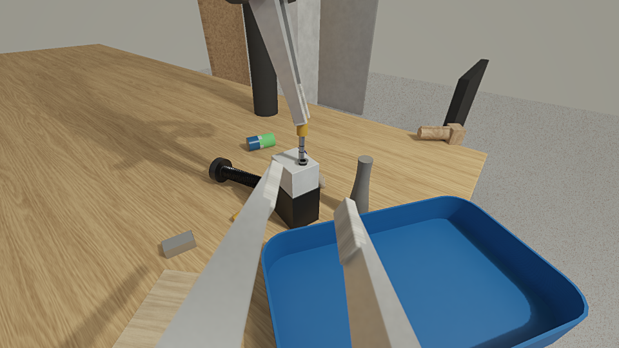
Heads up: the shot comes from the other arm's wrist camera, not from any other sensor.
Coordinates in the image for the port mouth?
(302,160)

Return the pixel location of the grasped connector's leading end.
(301,158)

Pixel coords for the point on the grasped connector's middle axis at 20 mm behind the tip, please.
(301,142)

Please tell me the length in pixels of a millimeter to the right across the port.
0.9

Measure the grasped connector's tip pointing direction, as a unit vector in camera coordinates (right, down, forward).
[-0.04, 0.82, 0.57]

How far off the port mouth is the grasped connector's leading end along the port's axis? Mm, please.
0 mm

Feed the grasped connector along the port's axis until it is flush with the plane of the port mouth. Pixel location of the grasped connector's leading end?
(301,158)

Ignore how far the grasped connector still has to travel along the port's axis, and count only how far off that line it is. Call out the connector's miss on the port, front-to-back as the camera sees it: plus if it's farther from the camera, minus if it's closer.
+4 mm

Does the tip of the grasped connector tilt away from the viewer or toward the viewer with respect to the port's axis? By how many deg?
0°

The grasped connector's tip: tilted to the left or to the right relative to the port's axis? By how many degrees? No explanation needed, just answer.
2° left
